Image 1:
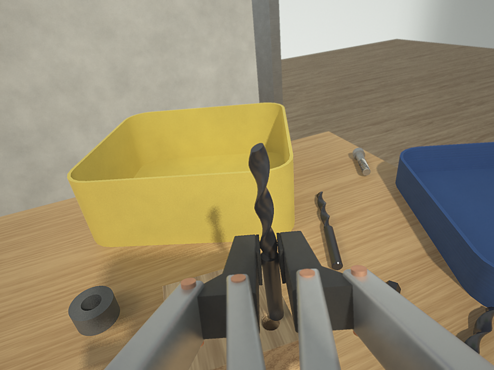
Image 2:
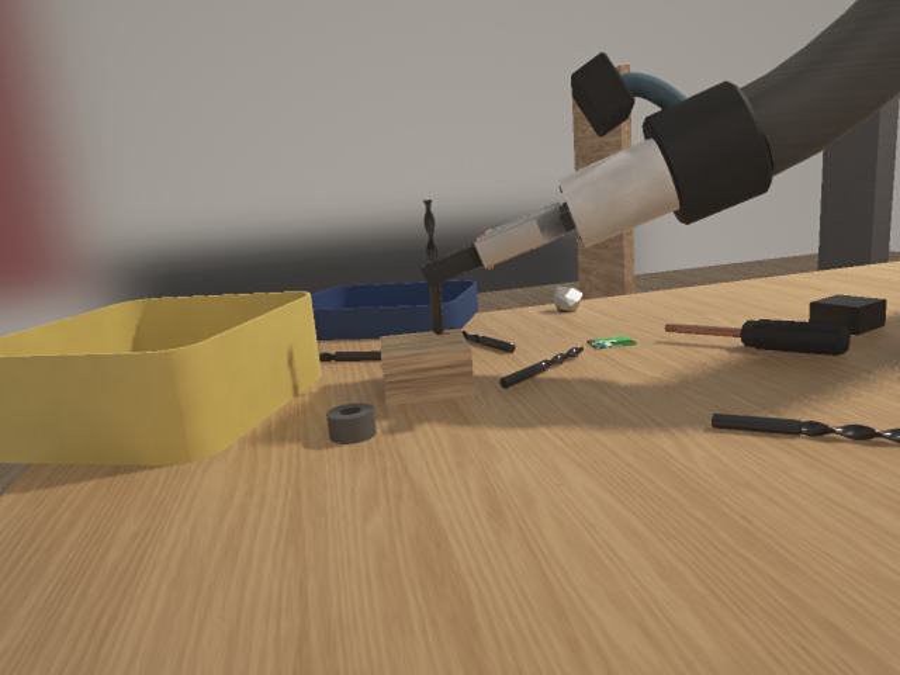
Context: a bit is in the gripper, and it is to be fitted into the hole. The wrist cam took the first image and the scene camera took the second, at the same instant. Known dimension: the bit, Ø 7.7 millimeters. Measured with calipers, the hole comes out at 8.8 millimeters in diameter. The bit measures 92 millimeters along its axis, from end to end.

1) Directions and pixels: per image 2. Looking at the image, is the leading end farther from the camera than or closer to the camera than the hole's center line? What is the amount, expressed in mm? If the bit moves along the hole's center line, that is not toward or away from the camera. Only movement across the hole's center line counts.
3.6 mm farther
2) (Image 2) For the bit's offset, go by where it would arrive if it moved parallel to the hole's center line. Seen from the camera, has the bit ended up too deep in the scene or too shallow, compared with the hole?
Too deep
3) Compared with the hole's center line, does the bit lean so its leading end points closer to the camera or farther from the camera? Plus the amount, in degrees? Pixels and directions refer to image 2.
1.6° farther
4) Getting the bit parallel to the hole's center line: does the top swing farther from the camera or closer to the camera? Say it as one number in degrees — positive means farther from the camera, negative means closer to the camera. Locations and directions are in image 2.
1.6
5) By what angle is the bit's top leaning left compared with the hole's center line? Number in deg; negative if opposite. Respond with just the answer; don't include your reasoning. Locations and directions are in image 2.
-0.3
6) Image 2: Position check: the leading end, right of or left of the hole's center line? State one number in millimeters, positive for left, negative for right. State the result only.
2.7
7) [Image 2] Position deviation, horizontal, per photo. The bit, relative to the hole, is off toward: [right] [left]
Left
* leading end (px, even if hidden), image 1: (276, 315)
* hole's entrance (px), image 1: (270, 321)
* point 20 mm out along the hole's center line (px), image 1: (268, 293)
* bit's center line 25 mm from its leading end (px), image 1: (272, 280)
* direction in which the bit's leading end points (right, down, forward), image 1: [0.12, 0.85, 0.52]
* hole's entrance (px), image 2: (442, 333)
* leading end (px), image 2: (438, 332)
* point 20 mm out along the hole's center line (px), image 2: (440, 305)
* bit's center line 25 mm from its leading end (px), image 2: (435, 297)
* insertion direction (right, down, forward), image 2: [0.08, 0.97, 0.24]
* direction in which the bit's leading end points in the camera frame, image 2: [0.07, 0.96, 0.26]
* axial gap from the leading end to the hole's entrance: 0.2 mm
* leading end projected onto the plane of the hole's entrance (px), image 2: (438, 332)
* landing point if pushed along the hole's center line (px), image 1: (276, 315)
